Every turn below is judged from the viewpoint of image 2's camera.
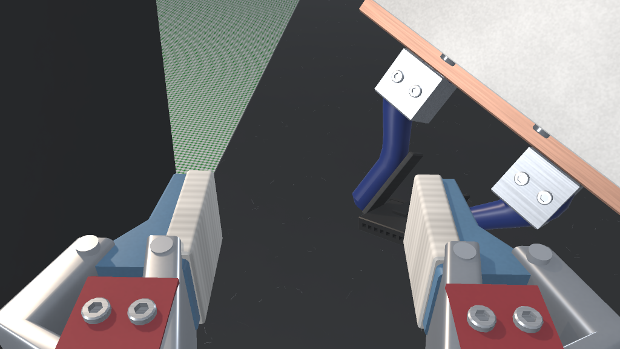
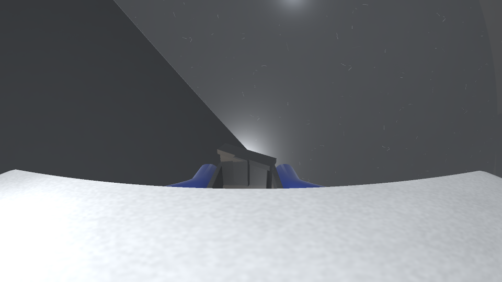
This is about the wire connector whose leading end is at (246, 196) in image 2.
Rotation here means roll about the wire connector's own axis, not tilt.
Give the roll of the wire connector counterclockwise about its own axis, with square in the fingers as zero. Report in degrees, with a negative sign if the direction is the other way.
-29.8
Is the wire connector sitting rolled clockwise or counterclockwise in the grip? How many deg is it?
29.8 degrees clockwise
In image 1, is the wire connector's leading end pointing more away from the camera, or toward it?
Toward
